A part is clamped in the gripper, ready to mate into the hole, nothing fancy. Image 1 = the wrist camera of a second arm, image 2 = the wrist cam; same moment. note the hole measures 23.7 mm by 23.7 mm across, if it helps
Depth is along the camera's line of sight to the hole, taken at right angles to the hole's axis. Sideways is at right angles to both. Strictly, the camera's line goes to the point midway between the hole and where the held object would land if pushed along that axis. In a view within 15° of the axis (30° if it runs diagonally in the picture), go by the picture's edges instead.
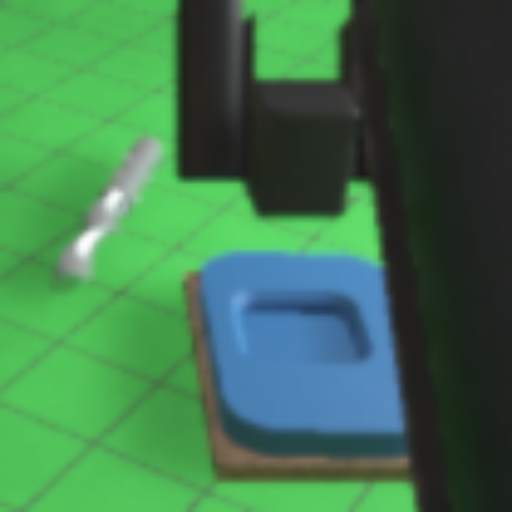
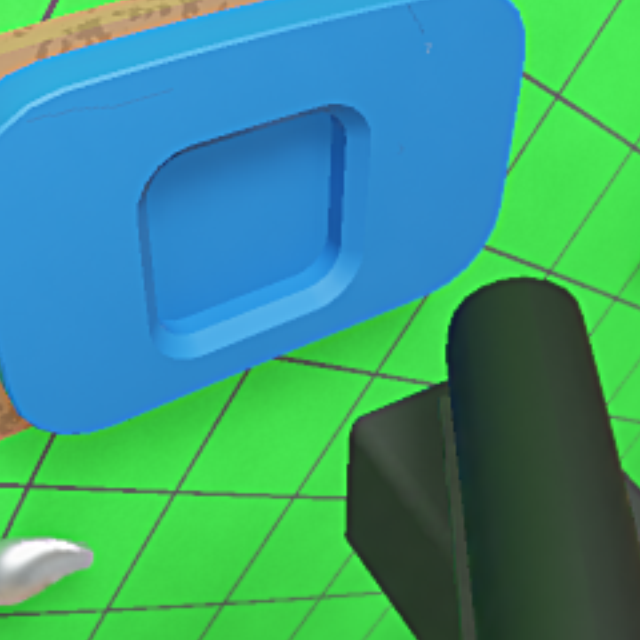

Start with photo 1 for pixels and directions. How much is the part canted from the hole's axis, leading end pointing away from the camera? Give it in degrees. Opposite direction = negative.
-3
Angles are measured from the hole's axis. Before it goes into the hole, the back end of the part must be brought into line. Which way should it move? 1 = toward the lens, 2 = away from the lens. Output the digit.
1
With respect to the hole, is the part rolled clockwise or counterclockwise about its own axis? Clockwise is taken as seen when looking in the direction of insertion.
Counterclockwise
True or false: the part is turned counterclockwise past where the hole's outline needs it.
True
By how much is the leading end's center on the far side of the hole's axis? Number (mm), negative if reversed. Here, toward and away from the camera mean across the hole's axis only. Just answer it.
-1.5
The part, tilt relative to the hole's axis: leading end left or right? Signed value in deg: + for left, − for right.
-1
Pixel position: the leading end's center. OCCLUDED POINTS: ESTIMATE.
(292, 200)
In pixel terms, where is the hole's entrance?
(300, 325)
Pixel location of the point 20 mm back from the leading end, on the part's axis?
(302, 104)
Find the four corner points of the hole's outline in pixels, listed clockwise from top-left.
(236, 294), (346, 296), (367, 359), (250, 357)
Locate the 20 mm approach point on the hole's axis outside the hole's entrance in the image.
(312, 242)
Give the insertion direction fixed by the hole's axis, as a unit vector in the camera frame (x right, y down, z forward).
[-0.07, 0.85, 0.52]
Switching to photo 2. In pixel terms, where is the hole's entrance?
(260, 235)
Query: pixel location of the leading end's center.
(425, 446)
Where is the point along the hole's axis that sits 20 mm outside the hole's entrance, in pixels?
(367, 345)
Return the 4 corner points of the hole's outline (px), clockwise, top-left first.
(151, 175), (358, 111), (348, 285), (168, 356)
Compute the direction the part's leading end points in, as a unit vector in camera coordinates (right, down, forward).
[-0.49, -0.66, 0.58]
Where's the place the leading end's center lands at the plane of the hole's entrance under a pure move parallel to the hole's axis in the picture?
(263, 272)
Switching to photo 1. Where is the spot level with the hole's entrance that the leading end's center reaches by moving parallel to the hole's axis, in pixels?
(275, 326)
